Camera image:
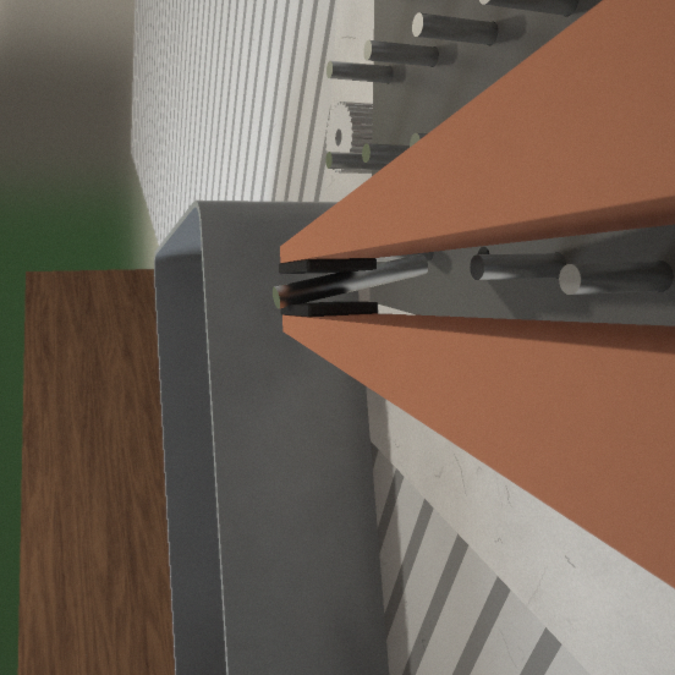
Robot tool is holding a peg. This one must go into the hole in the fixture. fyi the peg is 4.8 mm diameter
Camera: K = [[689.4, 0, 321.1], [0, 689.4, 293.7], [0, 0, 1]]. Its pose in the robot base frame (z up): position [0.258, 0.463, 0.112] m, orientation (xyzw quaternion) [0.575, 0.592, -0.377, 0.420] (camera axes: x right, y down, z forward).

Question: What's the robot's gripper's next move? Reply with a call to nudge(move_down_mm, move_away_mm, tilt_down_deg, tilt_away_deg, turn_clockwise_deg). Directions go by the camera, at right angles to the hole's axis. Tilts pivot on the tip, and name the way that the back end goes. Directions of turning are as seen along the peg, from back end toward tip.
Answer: nudge(-1.2, -3.7, -10, -1, 0)
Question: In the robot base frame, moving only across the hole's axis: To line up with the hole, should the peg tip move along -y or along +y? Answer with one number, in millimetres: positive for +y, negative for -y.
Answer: 3.7
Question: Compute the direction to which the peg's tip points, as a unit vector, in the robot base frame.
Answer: [-0.18, 0.01, -0.98]
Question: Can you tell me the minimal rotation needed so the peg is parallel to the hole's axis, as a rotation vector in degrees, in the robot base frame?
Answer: [-1, -10, 0]
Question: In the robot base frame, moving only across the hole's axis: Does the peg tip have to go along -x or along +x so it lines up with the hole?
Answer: -x
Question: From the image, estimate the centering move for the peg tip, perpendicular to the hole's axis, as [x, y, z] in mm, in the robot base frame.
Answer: [-1.3, 3.7, 0.0]
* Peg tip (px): (422, 264)
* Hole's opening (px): (483, 257)
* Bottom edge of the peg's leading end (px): (424, 274)
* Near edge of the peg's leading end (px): (427, 264)
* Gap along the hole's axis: 13.9 mm
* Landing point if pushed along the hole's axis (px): (474, 262)
